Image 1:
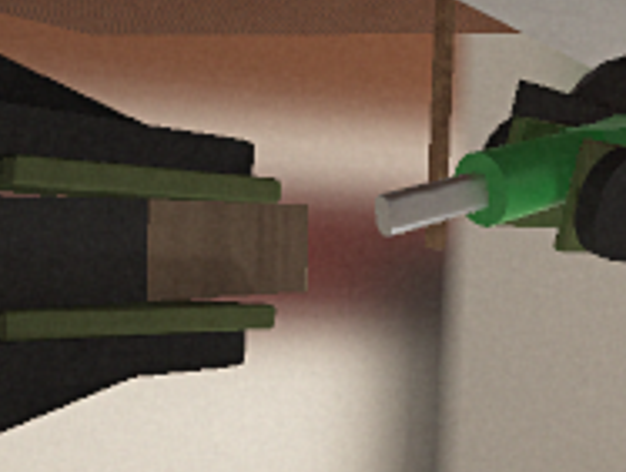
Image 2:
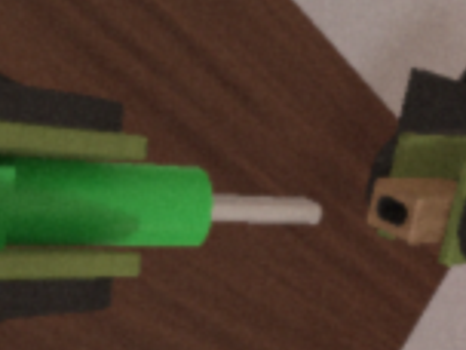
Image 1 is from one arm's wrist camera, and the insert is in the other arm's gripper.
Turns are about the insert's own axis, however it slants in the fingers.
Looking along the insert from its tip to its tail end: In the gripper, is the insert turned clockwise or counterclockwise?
counterclockwise
